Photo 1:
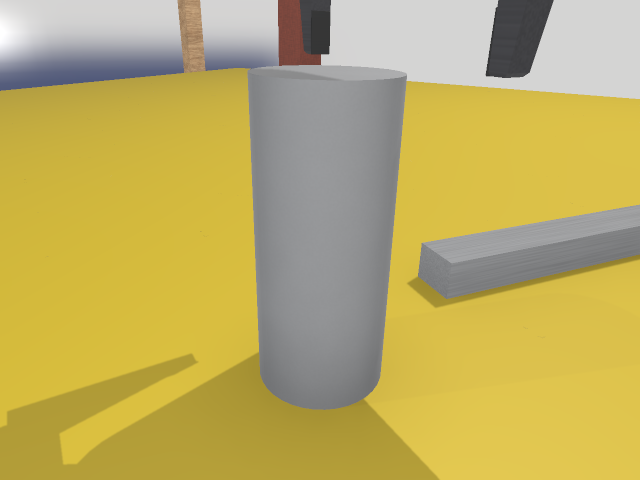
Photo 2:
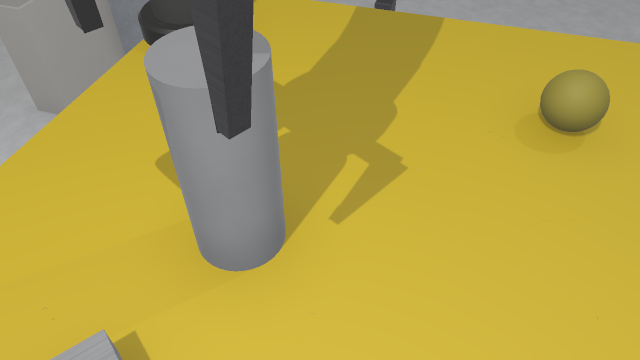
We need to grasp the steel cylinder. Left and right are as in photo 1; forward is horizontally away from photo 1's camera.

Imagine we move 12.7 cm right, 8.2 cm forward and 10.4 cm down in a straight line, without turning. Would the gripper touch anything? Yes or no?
No
